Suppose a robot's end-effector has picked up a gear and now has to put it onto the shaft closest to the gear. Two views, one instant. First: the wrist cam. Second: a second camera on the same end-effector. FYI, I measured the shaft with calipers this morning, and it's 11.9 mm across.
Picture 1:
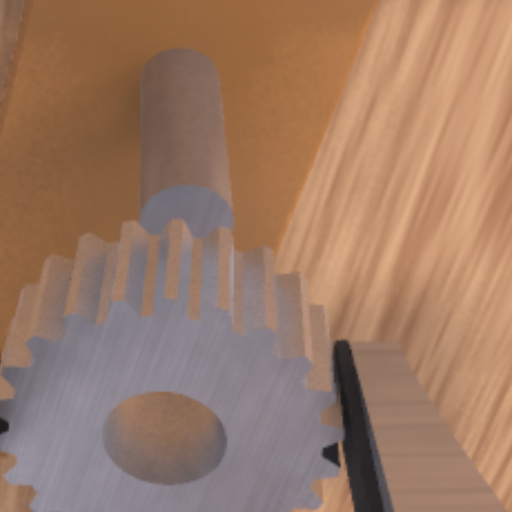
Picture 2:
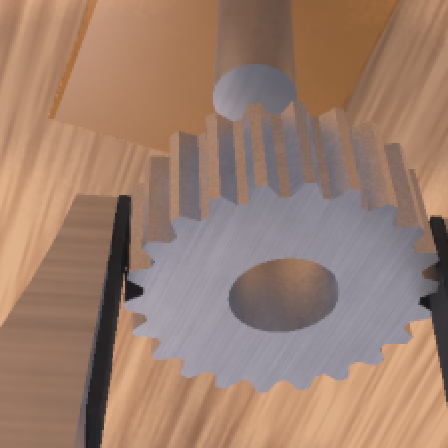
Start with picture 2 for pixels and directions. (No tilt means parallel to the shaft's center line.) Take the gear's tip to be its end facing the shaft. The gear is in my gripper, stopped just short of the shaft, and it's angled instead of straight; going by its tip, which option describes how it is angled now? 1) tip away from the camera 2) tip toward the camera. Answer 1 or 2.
2
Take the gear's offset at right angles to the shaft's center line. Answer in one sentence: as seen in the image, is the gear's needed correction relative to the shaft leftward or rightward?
Its needed correction is leftward.
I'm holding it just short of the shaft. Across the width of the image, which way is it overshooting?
To the right.
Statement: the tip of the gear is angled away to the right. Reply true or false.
false
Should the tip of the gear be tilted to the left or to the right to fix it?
The tip should be tilted to the right.
